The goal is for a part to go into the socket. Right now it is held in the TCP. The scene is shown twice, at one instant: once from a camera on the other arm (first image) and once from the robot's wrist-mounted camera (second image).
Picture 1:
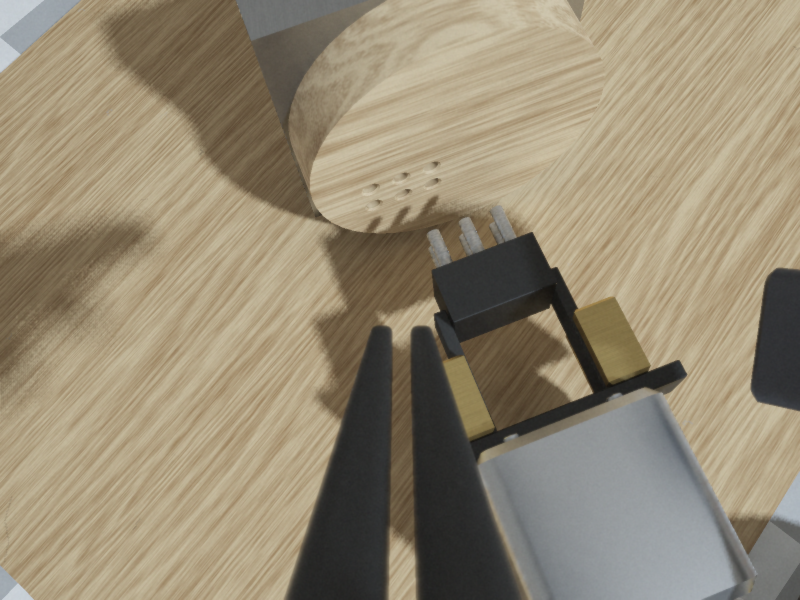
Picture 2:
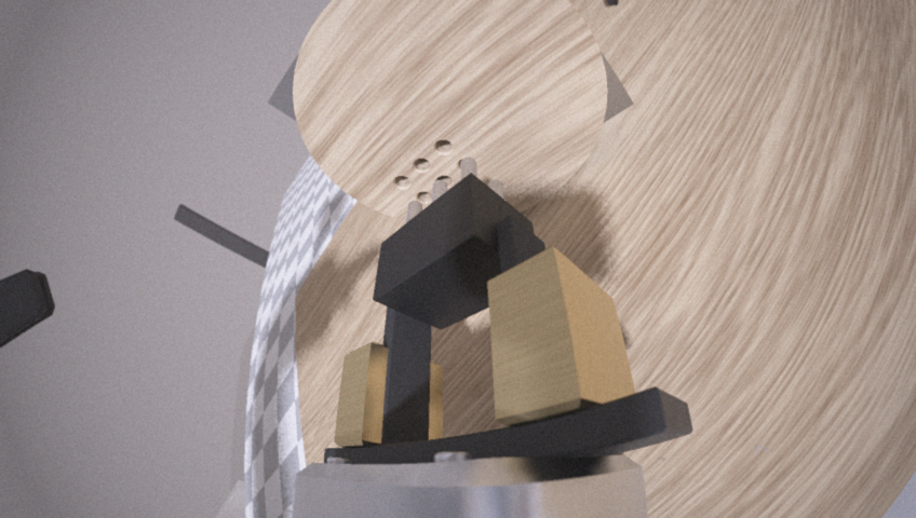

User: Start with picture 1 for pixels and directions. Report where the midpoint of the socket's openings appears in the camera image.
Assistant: (402, 186)

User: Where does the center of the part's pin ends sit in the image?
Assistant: (464, 228)

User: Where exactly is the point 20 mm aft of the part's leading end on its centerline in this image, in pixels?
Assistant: (486, 275)

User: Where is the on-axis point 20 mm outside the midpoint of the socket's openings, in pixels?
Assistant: (421, 231)

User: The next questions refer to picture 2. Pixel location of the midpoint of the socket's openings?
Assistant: (433, 174)

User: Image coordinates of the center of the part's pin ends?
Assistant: (454, 195)

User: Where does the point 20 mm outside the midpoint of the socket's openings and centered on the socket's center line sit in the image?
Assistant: (430, 209)

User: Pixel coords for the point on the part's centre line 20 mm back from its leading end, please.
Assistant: (454, 243)

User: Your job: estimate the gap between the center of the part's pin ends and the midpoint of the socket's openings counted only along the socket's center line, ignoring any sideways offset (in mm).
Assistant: 26.3

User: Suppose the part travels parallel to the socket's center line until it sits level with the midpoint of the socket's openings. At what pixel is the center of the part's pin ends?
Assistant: (454, 149)

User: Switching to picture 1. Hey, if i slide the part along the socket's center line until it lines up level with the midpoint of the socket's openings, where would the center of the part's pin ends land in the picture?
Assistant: (437, 170)

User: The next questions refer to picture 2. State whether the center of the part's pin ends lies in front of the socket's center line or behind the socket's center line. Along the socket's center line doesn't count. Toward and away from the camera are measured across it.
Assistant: in front

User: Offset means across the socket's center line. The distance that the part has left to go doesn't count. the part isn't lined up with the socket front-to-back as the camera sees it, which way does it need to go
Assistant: back, away from the camera

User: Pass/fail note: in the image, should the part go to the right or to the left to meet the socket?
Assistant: To the left

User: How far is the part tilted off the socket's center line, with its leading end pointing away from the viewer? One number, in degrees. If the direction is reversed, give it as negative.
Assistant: 0
